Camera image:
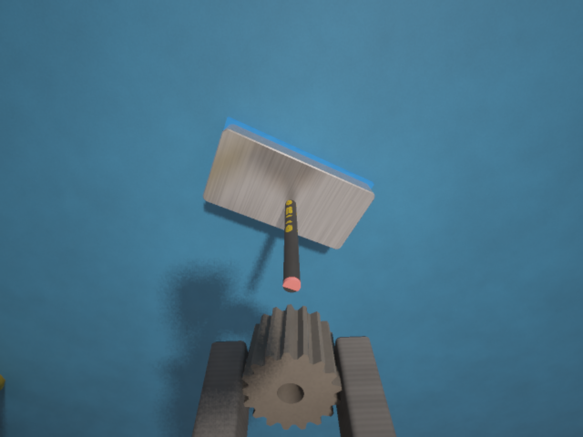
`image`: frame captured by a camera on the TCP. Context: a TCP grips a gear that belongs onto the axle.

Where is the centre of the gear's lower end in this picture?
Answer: (292, 338)
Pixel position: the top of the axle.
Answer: (291, 286)
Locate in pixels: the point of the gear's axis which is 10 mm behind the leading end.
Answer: (291, 365)
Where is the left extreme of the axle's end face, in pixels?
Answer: (282, 286)
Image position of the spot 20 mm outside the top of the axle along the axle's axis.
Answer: (292, 337)
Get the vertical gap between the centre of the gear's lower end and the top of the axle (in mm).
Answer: 16.3
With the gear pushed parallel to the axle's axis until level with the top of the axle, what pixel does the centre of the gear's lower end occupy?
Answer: (292, 298)
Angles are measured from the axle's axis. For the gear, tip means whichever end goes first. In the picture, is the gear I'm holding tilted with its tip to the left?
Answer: No
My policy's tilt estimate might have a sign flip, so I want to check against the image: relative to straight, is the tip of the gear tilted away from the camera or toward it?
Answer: The tip is tilted away from the camera.
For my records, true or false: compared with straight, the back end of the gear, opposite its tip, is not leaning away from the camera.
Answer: True
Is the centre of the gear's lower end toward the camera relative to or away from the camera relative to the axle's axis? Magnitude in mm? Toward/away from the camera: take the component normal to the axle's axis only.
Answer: 6.0 mm away
